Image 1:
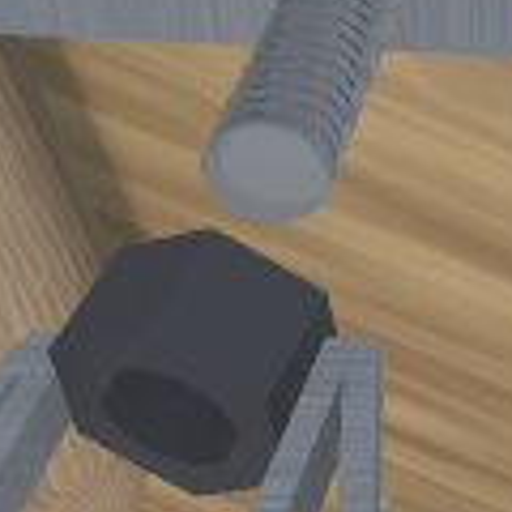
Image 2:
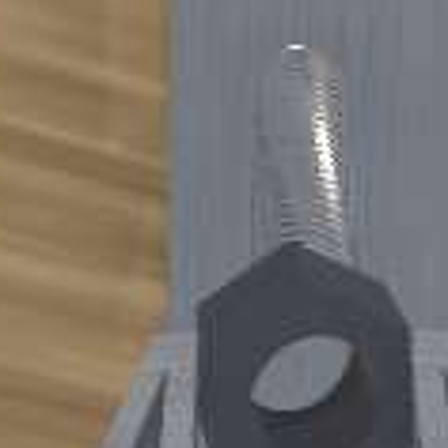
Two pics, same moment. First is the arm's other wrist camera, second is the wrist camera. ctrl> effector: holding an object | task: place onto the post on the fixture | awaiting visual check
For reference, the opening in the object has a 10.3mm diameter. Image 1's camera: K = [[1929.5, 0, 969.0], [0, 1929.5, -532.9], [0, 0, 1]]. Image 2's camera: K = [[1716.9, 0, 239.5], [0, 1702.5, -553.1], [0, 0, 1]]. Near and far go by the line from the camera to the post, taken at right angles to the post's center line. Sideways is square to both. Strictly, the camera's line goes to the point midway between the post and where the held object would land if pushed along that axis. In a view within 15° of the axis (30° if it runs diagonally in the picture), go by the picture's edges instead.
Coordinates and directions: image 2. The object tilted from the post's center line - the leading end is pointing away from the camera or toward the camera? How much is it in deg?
7.7° away
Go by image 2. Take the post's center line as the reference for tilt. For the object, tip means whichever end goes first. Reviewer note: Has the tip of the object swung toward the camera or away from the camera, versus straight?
The tip has swung 7.7° away from the camera.
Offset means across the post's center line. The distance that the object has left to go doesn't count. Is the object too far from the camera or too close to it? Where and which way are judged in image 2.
Too close to the camera, by 2.2 mm.
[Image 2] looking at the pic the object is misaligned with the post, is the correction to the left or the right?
to the right
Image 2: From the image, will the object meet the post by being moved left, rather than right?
No
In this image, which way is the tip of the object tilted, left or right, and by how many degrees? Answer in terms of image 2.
Left, 12.8 degrees
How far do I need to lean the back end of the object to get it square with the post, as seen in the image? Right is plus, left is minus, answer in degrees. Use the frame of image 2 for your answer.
-12.8°
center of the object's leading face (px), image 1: (235, 308)
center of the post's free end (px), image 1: (264, 177)
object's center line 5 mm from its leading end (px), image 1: (197, 371)
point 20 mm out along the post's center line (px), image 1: (166, 402)
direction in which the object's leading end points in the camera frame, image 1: [0.22, -0.50, 0.84]
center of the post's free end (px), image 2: (302, 297)
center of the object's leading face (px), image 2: (291, 348)
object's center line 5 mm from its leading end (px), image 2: (304, 379)
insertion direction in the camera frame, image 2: [0.03, -0.12, 0.99]
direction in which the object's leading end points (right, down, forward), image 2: [-0.19, 0.01, 0.98]
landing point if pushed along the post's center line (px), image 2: (291, 274)
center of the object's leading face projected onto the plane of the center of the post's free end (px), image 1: (281, 199)
